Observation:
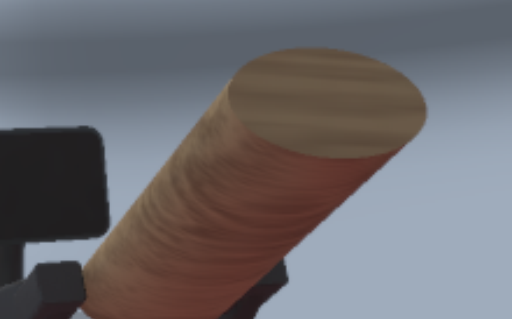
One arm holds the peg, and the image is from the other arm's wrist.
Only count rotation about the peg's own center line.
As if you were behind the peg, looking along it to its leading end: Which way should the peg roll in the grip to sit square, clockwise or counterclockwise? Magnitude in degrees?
5° clockwise
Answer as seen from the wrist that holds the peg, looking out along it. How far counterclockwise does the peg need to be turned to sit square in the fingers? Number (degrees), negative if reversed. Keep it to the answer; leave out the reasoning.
-5
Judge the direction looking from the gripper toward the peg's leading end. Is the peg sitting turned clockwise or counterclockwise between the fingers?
counterclockwise
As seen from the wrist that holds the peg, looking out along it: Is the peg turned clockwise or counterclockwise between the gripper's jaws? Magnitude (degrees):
5° counterclockwise
